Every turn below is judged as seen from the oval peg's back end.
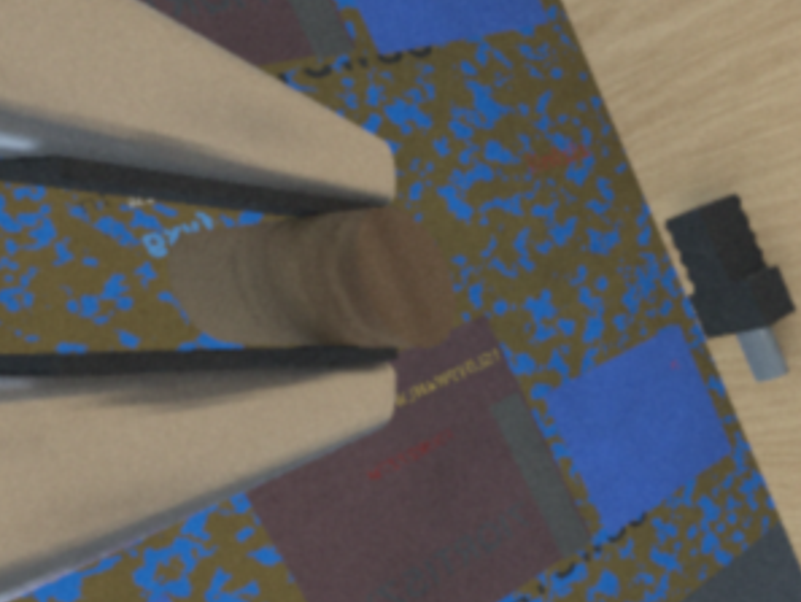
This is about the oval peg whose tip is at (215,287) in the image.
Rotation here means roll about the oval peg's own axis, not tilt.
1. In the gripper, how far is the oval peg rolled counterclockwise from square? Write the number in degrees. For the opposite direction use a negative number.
23
